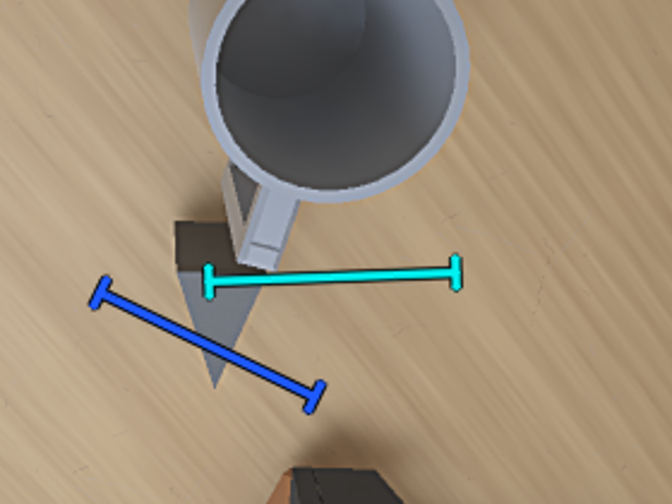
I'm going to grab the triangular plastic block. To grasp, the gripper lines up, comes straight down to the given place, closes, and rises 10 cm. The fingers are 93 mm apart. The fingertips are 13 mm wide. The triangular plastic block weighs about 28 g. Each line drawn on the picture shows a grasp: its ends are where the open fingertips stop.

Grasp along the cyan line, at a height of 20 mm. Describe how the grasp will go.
A finger hits the triangular plastic block on the way in.
